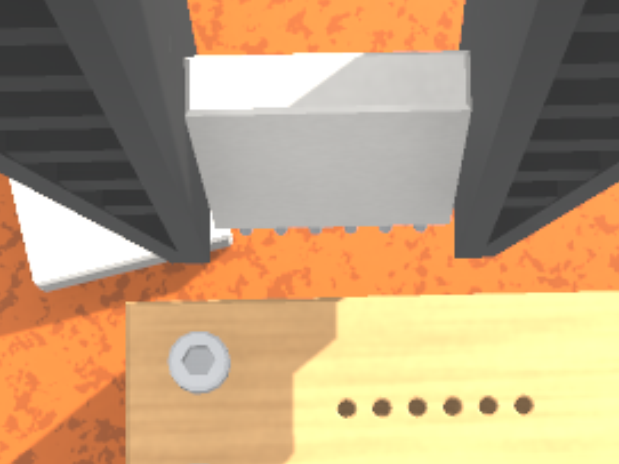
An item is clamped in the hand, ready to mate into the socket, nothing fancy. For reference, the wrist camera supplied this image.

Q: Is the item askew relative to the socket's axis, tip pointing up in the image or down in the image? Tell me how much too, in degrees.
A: 0°
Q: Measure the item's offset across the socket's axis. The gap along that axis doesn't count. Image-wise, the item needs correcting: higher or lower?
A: Lower
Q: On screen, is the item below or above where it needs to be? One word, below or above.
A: above
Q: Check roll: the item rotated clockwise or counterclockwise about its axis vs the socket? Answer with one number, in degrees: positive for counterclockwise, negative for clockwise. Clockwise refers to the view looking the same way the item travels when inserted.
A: 0
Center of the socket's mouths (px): (434, 407)
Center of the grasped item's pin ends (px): (333, 227)
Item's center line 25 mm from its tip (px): (328, 111)
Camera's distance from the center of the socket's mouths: 13.1 cm
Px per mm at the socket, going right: 14.0
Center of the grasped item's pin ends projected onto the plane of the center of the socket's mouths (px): (333, 228)
